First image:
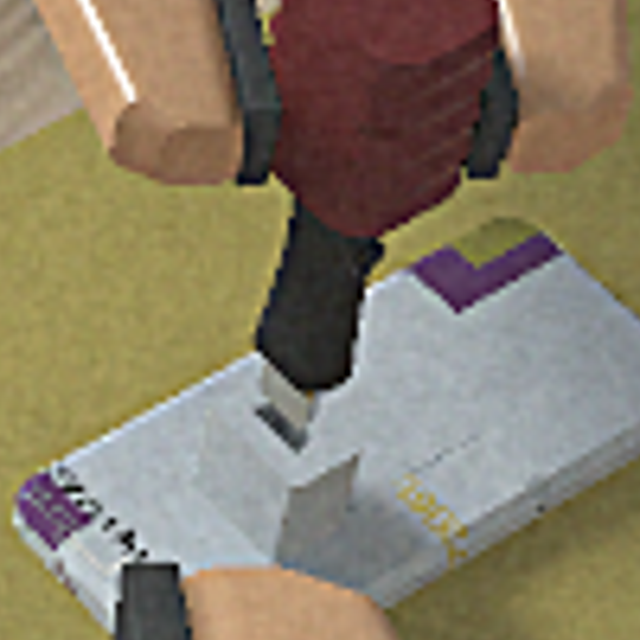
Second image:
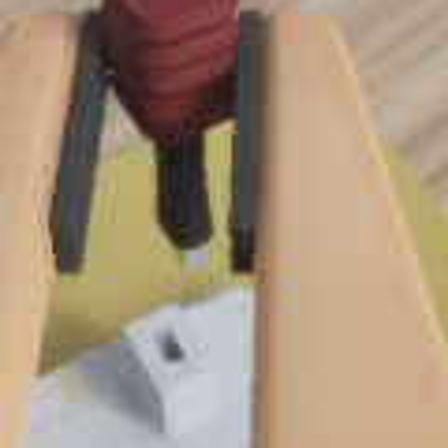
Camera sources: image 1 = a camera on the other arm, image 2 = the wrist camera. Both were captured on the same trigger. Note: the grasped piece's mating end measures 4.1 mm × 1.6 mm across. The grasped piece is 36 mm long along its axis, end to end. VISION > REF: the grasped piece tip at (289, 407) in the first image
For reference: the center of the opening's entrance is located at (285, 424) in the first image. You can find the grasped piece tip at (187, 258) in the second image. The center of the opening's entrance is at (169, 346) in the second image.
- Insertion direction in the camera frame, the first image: [-0.02, 0.64, 0.77]
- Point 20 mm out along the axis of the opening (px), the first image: (338, 216)
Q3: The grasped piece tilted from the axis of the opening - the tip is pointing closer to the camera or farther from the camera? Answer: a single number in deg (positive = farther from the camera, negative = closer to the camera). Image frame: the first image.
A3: 0
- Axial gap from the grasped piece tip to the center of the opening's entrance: 8 mm
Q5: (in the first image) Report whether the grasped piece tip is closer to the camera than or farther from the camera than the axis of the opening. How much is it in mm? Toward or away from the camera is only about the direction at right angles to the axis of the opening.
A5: Closer, 5 mm
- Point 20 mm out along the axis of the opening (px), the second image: (156, 212)
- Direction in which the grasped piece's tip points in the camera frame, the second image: [0.00, 0.78, 0.62]
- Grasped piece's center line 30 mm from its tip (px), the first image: (374, 69)
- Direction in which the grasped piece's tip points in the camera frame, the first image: [-0.02, 0.64, 0.77]
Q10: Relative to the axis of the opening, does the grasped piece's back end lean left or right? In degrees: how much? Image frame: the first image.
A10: 0°
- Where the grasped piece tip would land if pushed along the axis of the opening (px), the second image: (190, 307)
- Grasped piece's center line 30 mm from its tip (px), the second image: (170, 31)
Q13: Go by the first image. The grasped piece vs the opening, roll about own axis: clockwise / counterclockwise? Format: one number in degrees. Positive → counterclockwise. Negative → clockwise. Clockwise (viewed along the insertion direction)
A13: 0
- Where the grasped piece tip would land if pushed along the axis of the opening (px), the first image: (269, 483)
